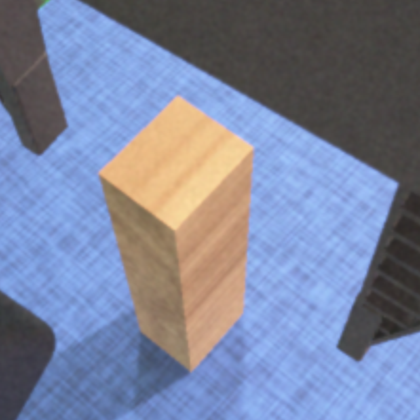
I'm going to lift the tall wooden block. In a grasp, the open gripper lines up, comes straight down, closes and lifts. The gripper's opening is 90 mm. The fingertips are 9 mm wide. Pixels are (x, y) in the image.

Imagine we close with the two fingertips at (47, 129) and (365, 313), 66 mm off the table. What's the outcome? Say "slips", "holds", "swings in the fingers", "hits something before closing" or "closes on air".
holds
